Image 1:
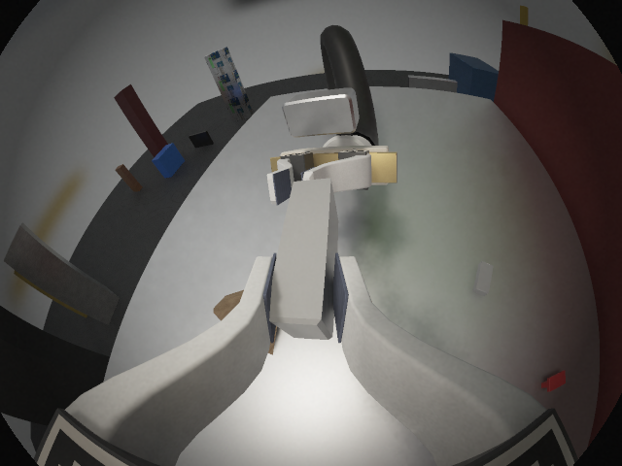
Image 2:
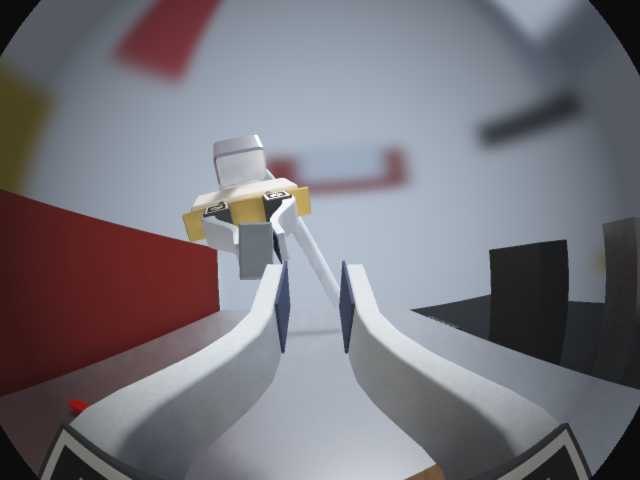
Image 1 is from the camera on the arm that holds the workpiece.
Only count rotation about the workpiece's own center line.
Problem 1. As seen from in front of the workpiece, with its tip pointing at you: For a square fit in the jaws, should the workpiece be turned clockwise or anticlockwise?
anticlockwise
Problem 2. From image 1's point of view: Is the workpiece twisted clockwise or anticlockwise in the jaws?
anticlockwise
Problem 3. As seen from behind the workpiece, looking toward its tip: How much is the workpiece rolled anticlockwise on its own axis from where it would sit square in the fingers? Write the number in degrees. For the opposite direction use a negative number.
12.8
